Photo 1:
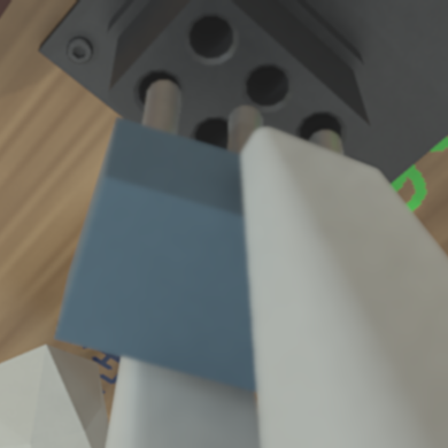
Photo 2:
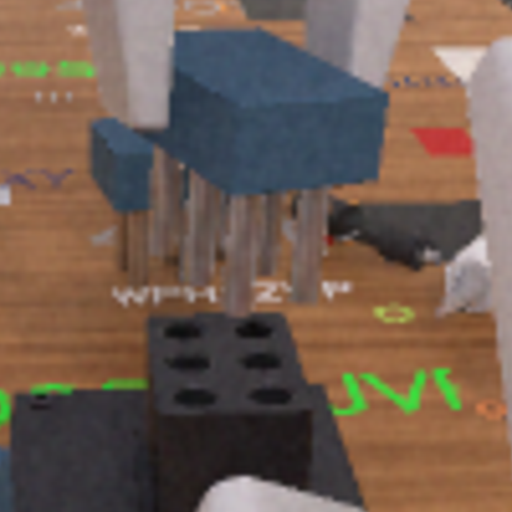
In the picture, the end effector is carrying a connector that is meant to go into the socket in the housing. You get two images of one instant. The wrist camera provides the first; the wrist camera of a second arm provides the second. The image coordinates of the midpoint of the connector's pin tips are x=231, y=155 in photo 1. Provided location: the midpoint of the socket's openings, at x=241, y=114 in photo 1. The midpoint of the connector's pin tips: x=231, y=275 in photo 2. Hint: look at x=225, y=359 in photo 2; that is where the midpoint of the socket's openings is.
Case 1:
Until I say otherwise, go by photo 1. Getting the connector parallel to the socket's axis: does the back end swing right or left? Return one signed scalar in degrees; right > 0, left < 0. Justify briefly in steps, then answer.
Leading end at x=231, y=155
30 mm back along its center line: x=229, y=284
If it were straight, that would be at x=238, y=275
The difference has a component of 9.7 px left
At about 8.26 px/mm, that's 9.7 / 8.26 = 1.2 mm
Its back end leans asin(1.2 / 30) = 2° that way, so its leading end points right
Answer: 2
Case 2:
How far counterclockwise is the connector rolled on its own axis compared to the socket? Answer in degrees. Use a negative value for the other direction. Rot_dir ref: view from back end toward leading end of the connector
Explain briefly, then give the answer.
Across its leading end, its midline runs from x=141, y=128 to x=318, y=181
Matched to the socket, that would run from x=160, y=97 to x=297, y=208
So it's rolled about 24° counterclockwise
Answer: 24
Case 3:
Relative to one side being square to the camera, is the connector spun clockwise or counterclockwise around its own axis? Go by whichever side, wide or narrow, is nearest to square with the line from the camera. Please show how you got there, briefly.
Across its leading end, its midline runs from x=141, y=128 to x=318, y=181
Square to the camera, that would run from x=137, y=154 to x=325, y=156
So it's rolled about 19° clockwise
Answer: clockwise
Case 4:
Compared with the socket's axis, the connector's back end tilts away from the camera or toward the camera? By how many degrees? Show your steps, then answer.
If it were straight, the connector would be seen about 29° from end-on
It's seen about 31° from end-on
Its back end leans 31 - 29 = 2° away from the camera, so its leading end points toward the camera
Answer: away, 2°
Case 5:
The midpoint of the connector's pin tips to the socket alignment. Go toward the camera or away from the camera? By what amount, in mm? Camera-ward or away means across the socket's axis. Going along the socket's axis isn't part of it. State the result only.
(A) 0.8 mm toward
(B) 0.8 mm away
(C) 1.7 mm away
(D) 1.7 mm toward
C
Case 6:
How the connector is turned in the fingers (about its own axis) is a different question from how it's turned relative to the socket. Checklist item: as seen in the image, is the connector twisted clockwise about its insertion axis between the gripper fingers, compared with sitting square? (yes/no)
No
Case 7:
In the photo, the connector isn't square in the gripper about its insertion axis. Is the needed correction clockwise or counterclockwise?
Clockwise
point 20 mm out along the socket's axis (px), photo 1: x=246, y=177
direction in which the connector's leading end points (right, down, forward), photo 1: [0.06, -0.64, 0.76]
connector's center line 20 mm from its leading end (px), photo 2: x=241, y=154
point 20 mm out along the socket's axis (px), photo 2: x=228, y=246
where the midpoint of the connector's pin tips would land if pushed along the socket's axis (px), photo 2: x=228, y=366
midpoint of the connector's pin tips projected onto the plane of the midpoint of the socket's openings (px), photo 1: x=228, y=105
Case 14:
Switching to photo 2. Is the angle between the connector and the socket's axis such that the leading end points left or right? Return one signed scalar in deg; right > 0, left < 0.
-3
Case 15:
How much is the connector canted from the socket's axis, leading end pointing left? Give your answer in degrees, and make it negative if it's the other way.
3
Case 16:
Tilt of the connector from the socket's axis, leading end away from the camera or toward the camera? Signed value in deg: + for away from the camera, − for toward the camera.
-1
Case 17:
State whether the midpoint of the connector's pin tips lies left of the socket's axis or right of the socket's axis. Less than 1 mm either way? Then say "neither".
neither
